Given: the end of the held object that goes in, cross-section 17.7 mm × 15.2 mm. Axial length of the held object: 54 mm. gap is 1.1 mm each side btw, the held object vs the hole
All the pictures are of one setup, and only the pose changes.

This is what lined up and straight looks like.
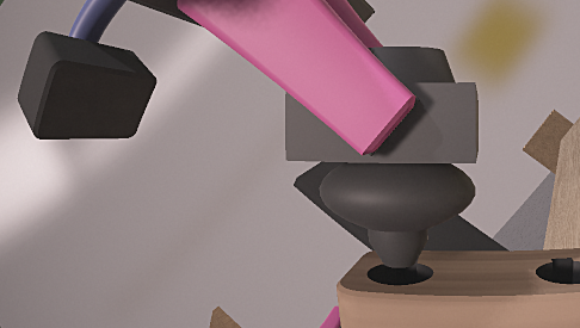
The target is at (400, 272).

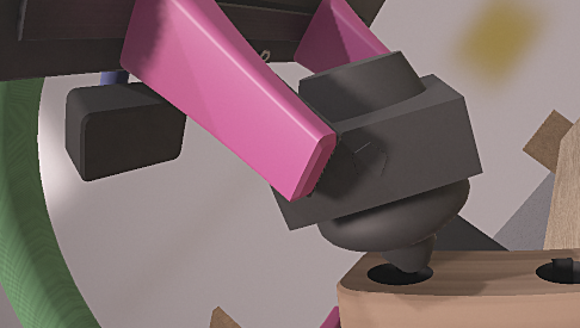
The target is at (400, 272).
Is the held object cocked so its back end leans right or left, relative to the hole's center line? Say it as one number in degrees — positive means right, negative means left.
-16
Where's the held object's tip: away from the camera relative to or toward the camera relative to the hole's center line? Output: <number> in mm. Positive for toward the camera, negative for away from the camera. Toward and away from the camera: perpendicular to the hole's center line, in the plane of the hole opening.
-2.9
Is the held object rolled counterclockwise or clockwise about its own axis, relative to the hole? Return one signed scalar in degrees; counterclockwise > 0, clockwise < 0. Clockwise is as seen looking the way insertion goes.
14
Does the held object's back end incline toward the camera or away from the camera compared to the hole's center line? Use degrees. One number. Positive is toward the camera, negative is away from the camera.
15
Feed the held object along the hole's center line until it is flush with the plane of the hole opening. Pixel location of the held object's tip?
(415, 268)

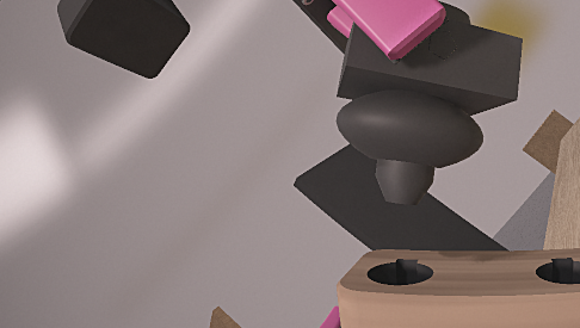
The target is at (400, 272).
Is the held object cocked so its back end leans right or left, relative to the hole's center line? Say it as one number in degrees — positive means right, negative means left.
8
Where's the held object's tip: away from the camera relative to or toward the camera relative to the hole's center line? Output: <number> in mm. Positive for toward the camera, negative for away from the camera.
-3.3
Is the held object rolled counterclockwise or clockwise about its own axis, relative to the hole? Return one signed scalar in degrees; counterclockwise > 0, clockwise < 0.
23
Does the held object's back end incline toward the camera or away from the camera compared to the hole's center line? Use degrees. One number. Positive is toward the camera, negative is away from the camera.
-8
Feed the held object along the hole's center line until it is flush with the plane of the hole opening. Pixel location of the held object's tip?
(404, 268)

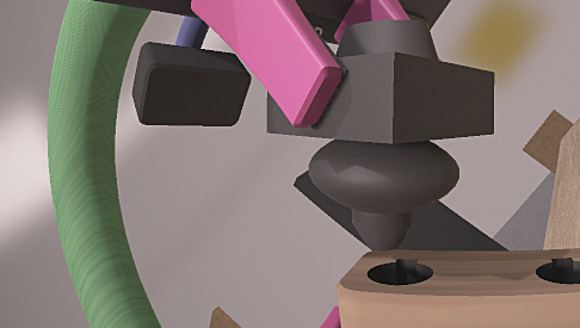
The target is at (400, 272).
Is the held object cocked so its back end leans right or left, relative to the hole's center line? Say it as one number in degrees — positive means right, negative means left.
1
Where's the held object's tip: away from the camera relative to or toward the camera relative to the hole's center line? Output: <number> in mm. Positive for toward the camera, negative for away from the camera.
1.9
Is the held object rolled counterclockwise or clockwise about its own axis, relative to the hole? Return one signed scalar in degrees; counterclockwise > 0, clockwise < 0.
-27
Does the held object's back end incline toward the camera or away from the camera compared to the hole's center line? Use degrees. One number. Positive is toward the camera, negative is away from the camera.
2
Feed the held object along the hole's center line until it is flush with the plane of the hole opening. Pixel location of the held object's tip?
(385, 275)

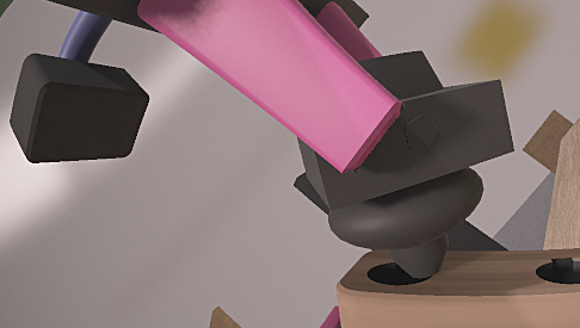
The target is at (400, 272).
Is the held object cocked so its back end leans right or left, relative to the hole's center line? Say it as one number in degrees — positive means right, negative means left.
-12
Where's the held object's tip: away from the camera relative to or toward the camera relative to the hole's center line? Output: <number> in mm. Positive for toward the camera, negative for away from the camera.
1.5
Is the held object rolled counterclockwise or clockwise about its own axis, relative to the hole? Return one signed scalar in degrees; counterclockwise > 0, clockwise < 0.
31
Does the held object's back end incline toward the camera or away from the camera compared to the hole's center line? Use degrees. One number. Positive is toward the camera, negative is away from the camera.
6
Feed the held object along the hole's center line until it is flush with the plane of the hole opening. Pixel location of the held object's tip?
(425, 274)

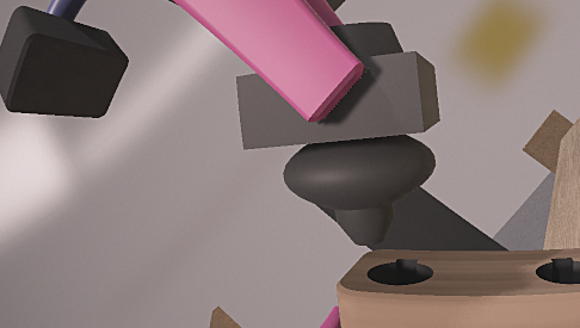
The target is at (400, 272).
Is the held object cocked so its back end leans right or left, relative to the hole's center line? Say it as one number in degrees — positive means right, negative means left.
-6
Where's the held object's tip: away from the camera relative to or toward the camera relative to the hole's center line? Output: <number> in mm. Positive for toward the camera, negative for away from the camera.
-2.2
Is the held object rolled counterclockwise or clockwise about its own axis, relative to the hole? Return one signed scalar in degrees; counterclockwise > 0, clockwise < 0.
1
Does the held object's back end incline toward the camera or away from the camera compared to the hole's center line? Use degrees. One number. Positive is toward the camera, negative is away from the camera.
2
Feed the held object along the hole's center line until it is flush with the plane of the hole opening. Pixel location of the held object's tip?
(371, 270)

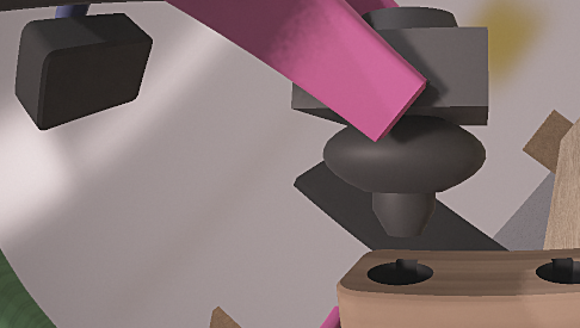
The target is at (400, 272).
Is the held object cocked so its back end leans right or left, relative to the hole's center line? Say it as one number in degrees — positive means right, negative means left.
1
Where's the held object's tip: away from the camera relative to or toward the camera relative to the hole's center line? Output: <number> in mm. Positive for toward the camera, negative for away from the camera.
5.5
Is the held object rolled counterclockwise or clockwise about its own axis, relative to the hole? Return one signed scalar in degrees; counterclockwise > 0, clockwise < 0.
0
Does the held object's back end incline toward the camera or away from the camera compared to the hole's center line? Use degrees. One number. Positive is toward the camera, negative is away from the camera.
-6
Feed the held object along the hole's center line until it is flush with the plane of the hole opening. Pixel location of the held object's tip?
(406, 280)

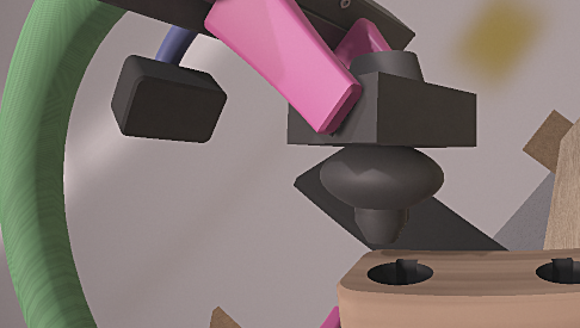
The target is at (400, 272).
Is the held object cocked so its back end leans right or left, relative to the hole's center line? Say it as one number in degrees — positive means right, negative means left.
1
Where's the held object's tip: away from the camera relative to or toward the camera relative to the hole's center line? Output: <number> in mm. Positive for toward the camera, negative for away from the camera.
-14.9
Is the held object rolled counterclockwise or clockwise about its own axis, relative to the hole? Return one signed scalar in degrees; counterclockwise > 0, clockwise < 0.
-33
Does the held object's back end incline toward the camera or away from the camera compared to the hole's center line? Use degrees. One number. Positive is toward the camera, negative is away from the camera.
-5
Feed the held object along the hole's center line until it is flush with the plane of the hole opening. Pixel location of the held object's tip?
(382, 255)
